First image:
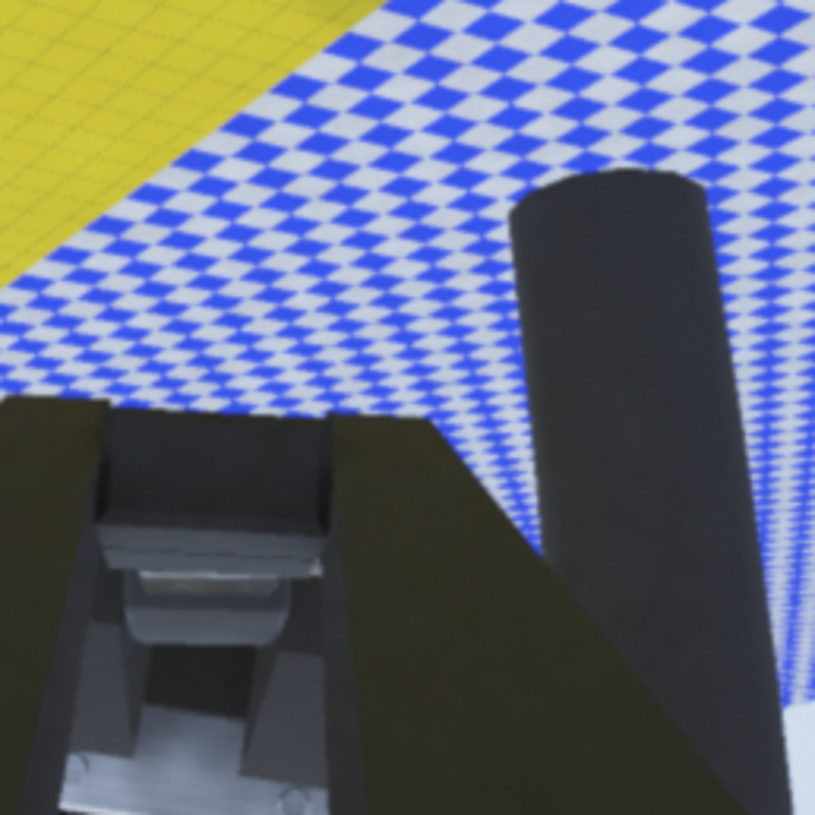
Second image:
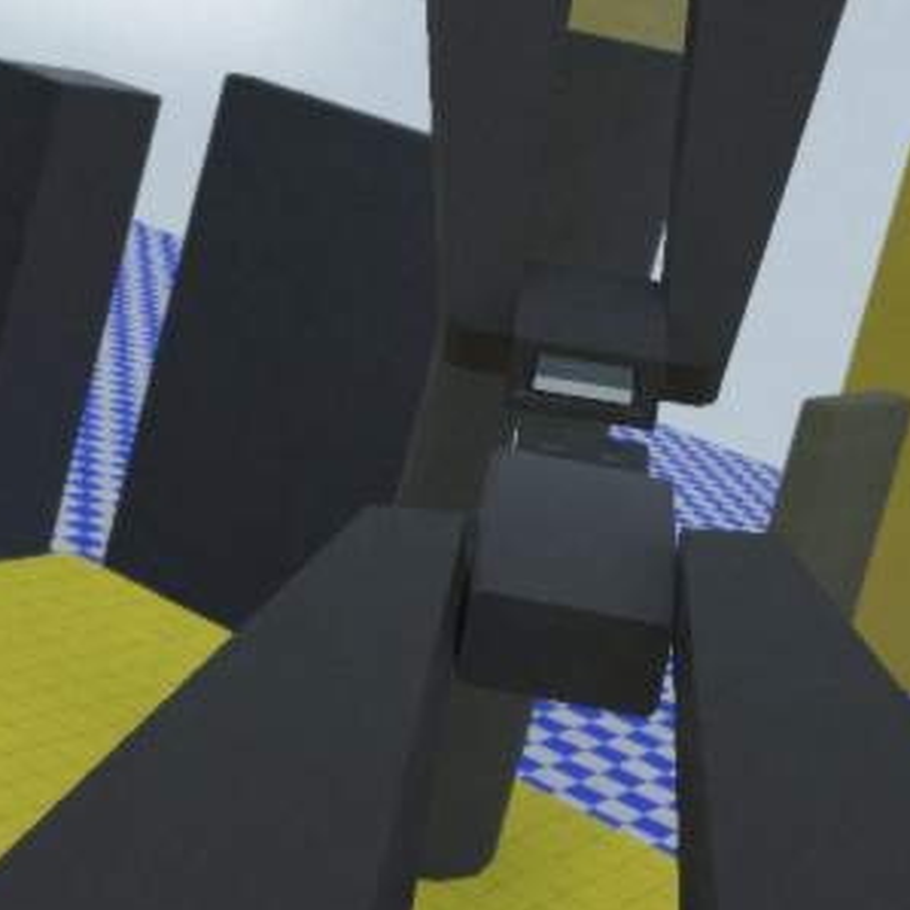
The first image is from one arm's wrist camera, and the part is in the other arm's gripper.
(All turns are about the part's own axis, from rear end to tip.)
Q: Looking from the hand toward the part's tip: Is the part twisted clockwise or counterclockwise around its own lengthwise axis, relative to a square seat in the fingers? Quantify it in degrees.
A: 7 degrees clockwise

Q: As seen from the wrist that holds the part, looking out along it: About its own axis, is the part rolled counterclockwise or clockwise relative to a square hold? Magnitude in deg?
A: 7 degrees clockwise

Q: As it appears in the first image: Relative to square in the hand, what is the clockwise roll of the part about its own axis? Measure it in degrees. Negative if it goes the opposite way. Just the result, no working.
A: -7

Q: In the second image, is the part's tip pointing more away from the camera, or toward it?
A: Away
